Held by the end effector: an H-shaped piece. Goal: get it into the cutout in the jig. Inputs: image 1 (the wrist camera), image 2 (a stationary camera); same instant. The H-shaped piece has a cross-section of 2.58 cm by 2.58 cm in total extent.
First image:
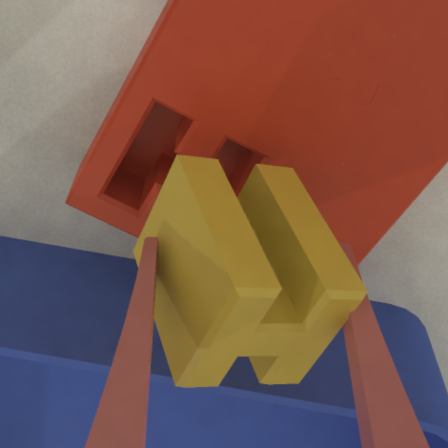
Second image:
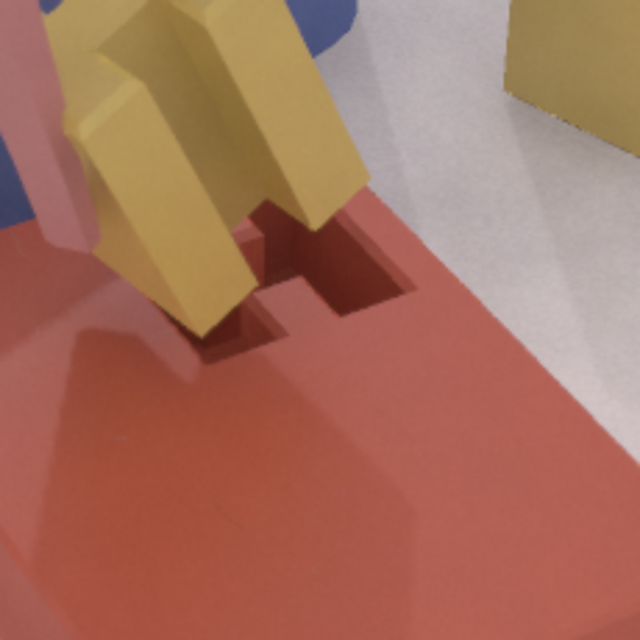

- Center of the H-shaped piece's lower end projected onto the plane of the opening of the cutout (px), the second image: [220, 289]
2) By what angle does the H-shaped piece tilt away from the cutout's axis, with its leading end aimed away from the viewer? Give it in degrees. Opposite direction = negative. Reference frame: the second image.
11
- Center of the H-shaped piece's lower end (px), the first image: [210, 206]
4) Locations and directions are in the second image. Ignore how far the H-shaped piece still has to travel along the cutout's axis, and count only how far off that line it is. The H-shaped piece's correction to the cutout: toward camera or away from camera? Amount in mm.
Away from camera, 5.5 mm.
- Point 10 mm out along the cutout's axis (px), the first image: [177, 203]
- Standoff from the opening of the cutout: 10.7 mm
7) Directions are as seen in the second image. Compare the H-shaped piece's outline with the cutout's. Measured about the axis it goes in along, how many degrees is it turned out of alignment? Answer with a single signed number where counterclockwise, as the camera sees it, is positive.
+8 degrees
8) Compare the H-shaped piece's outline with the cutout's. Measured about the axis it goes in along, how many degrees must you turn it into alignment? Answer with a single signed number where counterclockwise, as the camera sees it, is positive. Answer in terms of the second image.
-8 degrees
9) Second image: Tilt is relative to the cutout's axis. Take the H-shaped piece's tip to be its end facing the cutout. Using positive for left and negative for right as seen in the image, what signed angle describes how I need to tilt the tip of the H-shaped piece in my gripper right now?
21°
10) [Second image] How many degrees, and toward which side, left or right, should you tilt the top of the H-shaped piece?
21 degrees, right
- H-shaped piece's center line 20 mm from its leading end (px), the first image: [244, 281]
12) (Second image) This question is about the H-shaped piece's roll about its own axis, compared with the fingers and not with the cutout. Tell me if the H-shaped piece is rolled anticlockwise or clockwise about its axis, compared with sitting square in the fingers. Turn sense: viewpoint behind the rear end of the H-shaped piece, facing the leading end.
Clockwise
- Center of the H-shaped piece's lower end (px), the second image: [220, 212]
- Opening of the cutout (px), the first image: [181, 178]
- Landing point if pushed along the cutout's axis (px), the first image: [211, 179]
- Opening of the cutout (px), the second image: [252, 259]
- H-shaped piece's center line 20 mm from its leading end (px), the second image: [150, 90]
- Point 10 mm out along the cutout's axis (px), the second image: [252, 187]
